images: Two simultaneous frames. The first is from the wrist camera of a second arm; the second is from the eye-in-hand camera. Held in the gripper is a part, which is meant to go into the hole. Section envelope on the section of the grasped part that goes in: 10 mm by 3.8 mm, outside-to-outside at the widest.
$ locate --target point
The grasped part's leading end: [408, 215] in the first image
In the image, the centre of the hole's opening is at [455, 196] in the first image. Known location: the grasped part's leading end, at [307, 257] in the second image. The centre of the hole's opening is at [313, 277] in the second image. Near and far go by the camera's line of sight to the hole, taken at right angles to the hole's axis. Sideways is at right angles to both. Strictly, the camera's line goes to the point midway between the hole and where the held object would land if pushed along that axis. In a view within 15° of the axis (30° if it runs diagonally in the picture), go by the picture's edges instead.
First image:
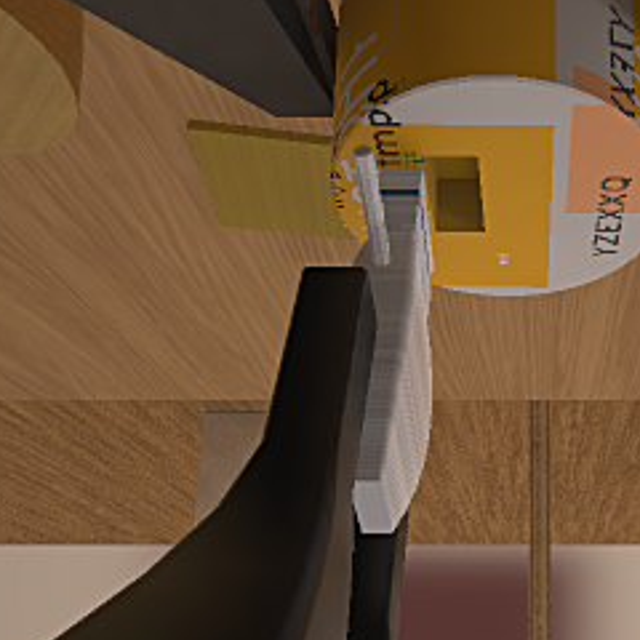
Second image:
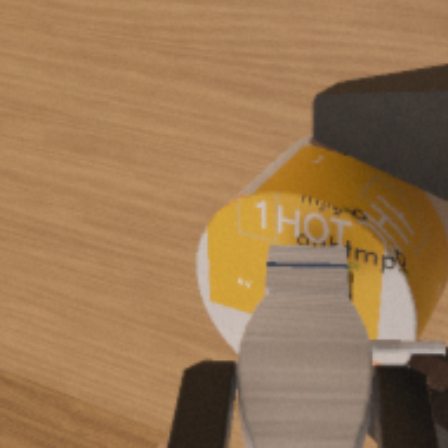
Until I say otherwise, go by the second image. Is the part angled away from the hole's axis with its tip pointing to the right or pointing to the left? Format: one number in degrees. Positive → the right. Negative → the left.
-21
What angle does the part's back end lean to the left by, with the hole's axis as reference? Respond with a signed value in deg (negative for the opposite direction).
-21
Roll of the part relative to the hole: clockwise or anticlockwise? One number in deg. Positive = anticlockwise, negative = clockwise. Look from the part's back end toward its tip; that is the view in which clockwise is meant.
0
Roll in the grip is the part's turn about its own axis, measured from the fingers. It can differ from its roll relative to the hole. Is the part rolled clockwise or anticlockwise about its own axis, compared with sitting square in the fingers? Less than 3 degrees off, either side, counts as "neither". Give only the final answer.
neither
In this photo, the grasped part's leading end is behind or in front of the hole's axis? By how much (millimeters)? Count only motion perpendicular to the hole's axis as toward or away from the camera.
in front, 3.9 mm
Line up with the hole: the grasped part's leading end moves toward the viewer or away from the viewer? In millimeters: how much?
away, 3.9 mm
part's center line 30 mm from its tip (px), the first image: [380, 440]
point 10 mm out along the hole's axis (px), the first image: [453, 290]
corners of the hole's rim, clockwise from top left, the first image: [420, 156], [478, 156], [485, 231], [435, 231]
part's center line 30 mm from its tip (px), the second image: [303, 433]
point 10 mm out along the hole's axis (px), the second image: [281, 319]
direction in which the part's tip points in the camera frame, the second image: [0.02, -0.47, 0.88]
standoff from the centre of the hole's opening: 2.1 mm
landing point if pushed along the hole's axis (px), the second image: [313, 249]
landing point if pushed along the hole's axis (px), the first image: [409, 196]
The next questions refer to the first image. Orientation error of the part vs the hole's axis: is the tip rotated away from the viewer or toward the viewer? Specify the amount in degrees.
away, 24 degrees
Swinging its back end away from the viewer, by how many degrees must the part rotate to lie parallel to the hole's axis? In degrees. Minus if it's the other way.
+24
